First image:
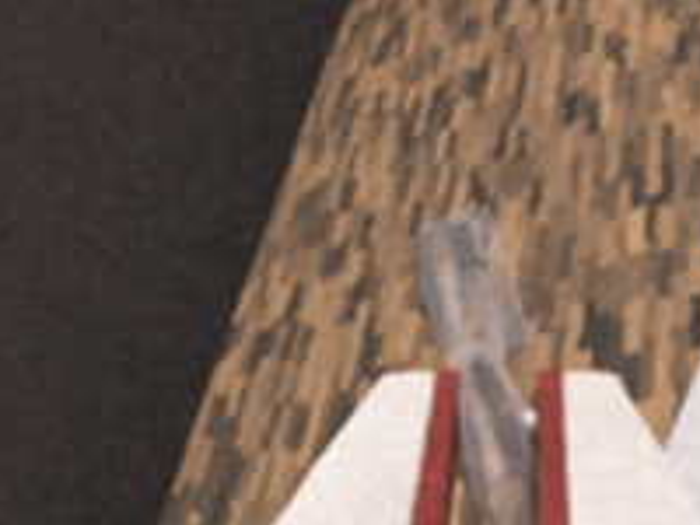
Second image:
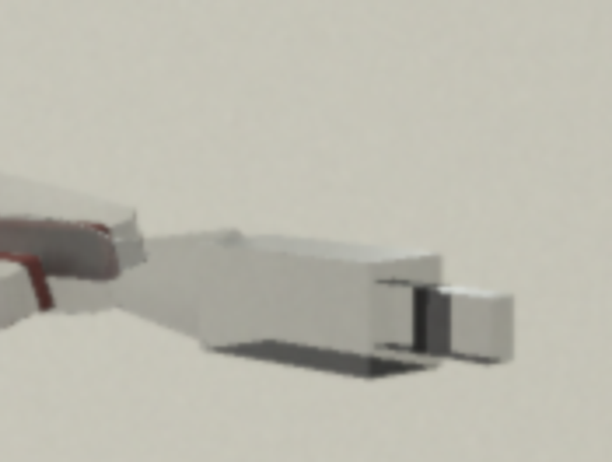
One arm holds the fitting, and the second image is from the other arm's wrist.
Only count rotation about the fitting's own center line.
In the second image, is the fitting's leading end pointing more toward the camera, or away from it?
Toward

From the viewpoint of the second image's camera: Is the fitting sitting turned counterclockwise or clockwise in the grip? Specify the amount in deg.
Clockwise, 18°
